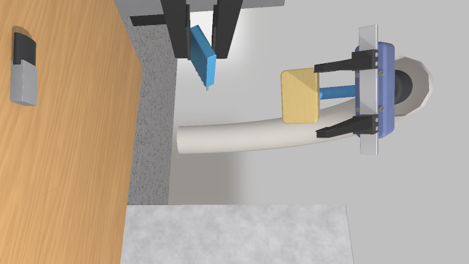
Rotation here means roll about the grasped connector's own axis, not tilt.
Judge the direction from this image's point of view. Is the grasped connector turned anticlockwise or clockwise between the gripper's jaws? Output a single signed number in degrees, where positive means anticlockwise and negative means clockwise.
28
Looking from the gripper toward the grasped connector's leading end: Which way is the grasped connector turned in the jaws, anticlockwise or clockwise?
Anticlockwise
